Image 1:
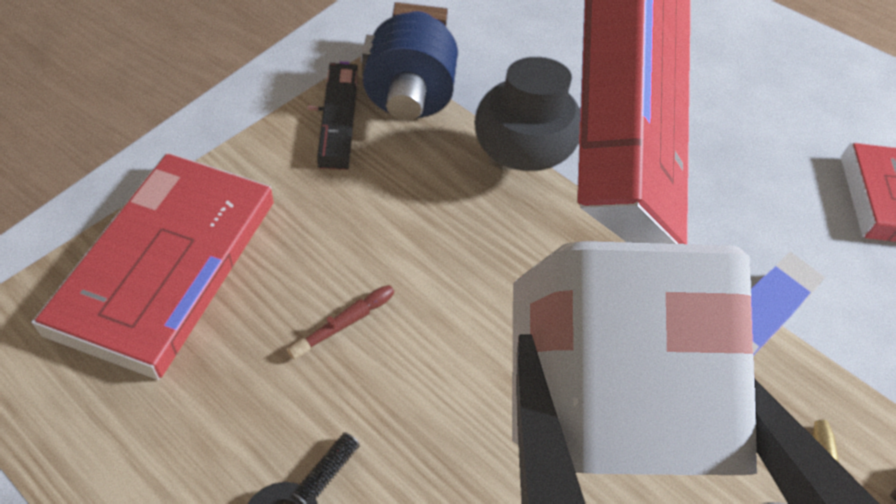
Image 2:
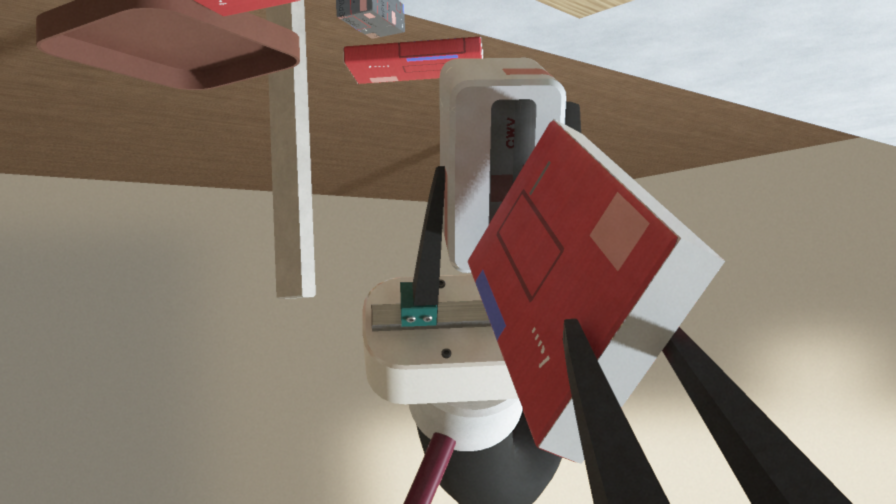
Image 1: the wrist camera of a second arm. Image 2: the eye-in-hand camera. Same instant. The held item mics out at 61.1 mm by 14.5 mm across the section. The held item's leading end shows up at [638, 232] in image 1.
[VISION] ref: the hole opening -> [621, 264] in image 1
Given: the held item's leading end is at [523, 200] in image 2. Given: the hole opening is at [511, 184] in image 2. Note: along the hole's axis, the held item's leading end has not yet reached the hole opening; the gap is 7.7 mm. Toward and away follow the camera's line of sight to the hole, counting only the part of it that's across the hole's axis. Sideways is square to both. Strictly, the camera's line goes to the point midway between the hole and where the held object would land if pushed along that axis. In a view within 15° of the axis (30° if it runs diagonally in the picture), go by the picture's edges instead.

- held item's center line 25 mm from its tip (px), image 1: [640, 134]
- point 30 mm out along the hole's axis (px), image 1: [619, 148]
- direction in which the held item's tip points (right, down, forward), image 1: [-0.06, 0.99, -0.15]
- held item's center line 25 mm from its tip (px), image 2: [539, 225]
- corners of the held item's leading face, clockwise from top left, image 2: [552, 119], [582, 135], [496, 275], [467, 262]
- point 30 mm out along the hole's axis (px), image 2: [525, 212]
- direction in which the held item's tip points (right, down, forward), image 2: [-0.13, -0.39, 0.91]
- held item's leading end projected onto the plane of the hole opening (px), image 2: [519, 193]
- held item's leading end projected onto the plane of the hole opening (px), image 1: [638, 263]
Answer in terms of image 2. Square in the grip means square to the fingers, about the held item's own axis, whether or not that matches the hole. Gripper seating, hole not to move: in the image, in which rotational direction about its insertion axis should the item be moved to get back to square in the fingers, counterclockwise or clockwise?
Counterclockwise
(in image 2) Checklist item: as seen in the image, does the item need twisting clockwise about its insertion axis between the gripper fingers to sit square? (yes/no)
No
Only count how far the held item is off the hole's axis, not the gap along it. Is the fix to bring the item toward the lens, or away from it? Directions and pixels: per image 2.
Toward the lens, 4.7 mm.
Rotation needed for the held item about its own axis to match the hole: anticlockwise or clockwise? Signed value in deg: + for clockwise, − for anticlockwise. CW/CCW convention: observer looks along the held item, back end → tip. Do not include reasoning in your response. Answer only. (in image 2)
-29
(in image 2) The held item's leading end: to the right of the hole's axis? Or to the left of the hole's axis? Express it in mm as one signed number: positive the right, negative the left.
1.3
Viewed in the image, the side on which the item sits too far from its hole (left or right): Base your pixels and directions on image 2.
Right
